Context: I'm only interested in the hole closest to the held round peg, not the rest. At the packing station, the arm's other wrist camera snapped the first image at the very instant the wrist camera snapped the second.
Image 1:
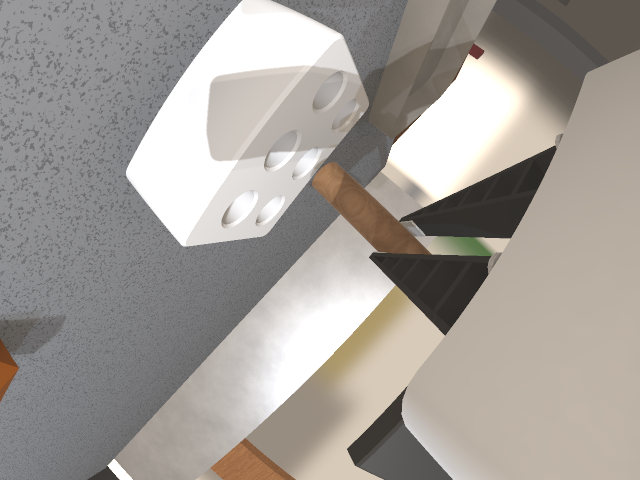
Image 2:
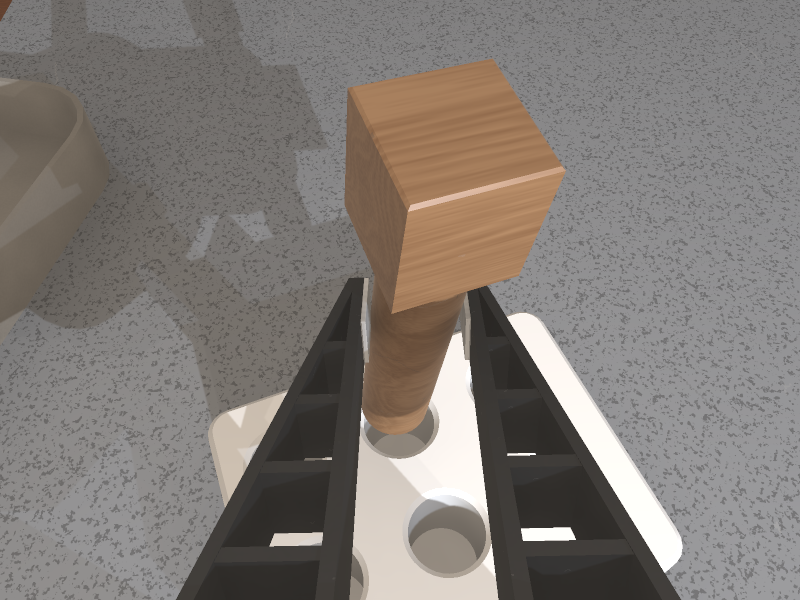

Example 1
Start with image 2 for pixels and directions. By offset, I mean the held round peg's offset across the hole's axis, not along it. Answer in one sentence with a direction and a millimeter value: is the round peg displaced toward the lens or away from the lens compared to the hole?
It is displaced 0.7 mm toward the lens.
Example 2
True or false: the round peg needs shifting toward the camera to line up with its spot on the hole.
False
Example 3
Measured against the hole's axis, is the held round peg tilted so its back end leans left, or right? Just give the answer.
right
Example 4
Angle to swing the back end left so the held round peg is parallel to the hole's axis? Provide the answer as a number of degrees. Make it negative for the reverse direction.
5
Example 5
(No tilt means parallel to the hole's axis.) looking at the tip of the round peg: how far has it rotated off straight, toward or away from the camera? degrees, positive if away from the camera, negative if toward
+7°
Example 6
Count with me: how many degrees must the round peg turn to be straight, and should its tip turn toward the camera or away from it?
7 degrees, toward the camera.
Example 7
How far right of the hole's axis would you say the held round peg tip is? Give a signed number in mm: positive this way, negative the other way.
-1.1
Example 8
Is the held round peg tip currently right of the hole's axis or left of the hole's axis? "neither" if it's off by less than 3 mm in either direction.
neither
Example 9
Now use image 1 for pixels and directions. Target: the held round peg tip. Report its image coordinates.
(324, 175)
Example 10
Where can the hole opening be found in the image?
(307, 163)
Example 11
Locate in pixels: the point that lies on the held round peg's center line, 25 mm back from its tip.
(359, 208)
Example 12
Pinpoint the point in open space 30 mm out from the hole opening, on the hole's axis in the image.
(351, 200)
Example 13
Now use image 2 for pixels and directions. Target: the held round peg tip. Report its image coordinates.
(394, 402)
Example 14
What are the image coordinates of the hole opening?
(398, 420)
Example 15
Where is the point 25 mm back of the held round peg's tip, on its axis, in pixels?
(403, 360)
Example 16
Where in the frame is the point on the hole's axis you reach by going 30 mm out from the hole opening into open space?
(397, 361)
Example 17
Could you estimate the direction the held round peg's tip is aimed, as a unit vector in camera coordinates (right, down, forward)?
[-0.09, 0.51, 0.86]
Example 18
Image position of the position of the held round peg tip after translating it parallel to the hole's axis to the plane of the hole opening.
(395, 423)
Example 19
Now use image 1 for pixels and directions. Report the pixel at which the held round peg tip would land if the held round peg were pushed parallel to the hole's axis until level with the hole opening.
(308, 161)
